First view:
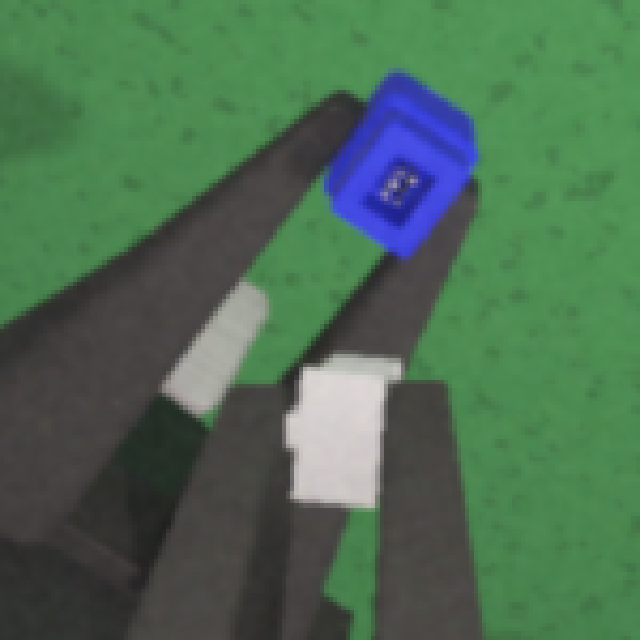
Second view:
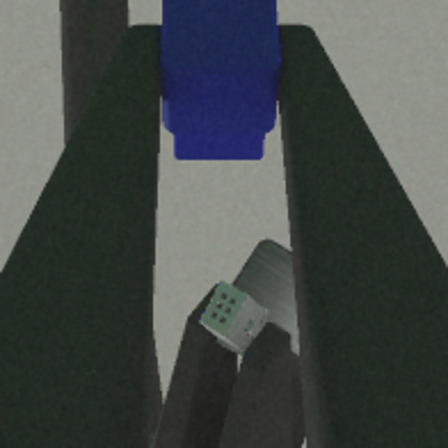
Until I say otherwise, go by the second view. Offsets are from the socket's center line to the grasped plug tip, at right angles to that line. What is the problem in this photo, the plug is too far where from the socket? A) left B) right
B

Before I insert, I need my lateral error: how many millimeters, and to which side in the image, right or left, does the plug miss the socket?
1.8 mm, right

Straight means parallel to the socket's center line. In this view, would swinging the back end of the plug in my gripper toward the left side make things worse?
No

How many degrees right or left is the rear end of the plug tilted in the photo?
14.7° right.

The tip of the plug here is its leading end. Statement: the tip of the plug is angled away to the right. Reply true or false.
false

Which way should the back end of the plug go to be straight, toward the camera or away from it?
Toward the camera, by 15.2°.

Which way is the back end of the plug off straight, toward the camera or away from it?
Away from the camera, by 15.2°.

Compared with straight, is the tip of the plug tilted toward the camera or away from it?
The tip is tilted 15.2° toward the camera.
